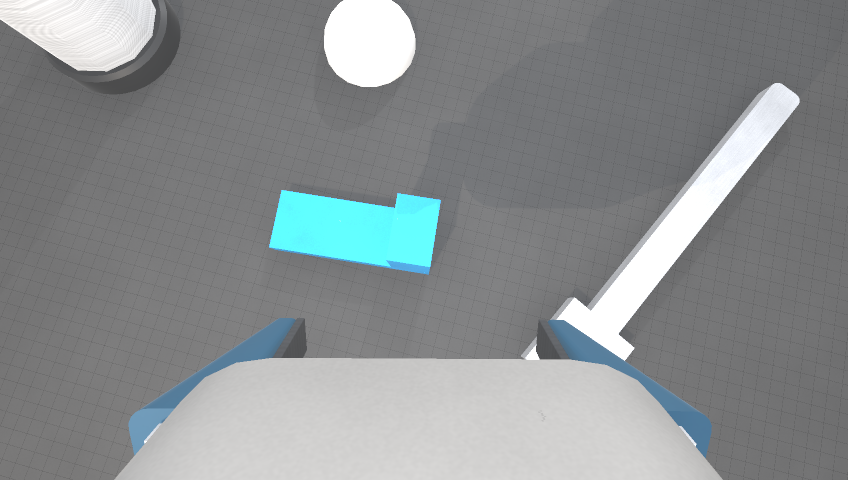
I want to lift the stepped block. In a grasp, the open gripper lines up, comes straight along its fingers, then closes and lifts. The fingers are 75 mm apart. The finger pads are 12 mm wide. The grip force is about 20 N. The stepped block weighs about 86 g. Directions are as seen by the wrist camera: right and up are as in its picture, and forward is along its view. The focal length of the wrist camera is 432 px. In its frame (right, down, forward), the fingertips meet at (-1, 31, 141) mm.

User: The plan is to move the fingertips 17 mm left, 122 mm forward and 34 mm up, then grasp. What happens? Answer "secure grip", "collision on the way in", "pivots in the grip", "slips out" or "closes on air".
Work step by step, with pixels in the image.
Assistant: Open fingertips: (333, 234) and (456, 235)
Their height above the table: 36 mm
Way in: clear.
The fingers overlap it by 21 mm from their tips.
Width at the pads: 27 mm
Once gripped, the pads press on it head-on.
Weight: about 86 g
Center of mass: (378, 233)
The pads can hold that.
Answer: secure grip

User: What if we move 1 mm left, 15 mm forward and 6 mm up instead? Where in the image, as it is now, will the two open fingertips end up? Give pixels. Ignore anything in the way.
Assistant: (315, 308) and (522, 309)

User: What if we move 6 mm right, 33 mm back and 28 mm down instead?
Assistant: (295, 476) and (596, 477)

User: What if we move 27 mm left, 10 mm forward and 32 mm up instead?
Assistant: (235, 236) and (451, 238)

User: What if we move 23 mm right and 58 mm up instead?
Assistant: (377, 155) and (607, 157)

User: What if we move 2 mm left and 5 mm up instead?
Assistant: (301, 319) and (531, 320)

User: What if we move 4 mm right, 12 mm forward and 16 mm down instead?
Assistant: (326, 371) and (538, 373)

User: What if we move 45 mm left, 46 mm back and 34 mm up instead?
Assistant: (41, 223) and (385, 225)
